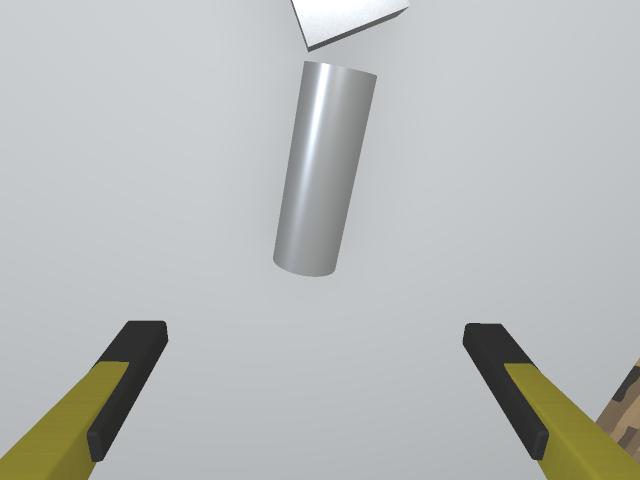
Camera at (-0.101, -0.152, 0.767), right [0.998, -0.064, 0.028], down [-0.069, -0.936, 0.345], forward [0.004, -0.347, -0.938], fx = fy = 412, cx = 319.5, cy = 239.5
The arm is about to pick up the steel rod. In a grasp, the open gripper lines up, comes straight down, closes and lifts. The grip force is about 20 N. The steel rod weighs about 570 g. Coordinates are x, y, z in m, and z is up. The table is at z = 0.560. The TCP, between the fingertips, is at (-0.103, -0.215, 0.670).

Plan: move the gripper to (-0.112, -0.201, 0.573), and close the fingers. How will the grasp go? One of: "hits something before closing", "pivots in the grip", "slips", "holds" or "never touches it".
holds

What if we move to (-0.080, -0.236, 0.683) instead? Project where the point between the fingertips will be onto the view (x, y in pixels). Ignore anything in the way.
(413, 422)

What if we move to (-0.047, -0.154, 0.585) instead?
(438, 85)

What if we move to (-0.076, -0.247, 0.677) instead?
(420, 433)

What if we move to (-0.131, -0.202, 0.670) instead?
(211, 297)
